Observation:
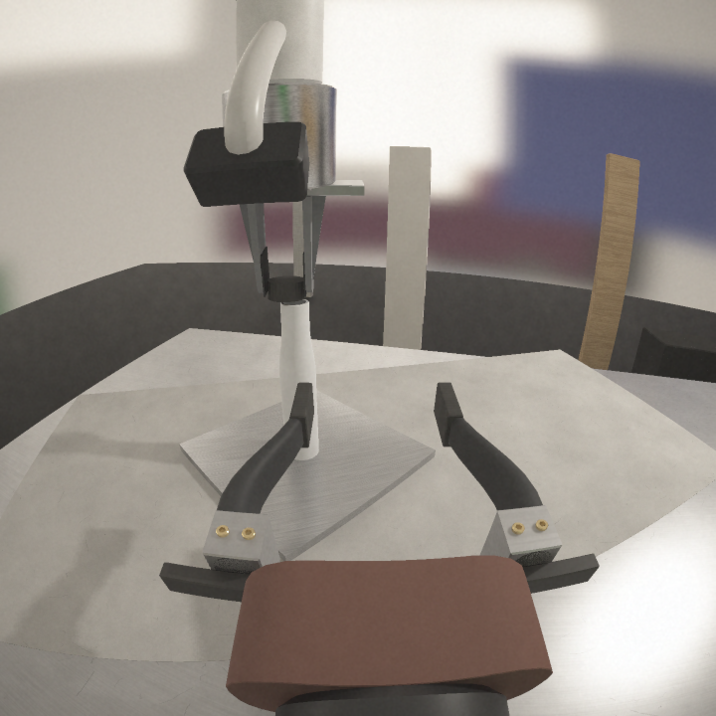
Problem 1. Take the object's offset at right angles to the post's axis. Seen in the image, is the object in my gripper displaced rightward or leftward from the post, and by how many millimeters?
Leftward, 4.6 mm
